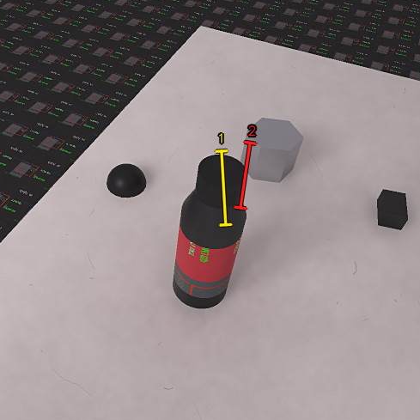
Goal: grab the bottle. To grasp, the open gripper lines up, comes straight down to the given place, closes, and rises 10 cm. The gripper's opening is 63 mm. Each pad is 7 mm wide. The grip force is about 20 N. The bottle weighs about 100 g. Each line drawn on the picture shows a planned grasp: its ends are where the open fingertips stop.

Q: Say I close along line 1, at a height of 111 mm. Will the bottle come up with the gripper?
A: Yes
